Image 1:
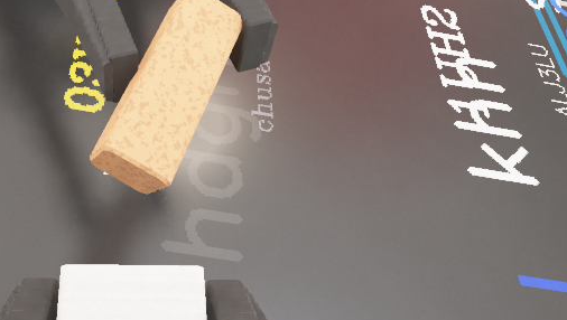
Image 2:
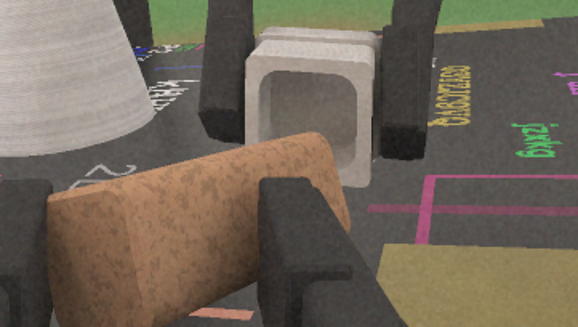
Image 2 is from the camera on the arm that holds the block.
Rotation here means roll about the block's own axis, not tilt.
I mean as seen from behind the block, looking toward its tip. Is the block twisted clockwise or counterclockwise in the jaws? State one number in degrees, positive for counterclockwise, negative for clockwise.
+16

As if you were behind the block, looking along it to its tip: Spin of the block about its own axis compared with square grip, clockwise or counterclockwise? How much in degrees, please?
16° counterclockwise
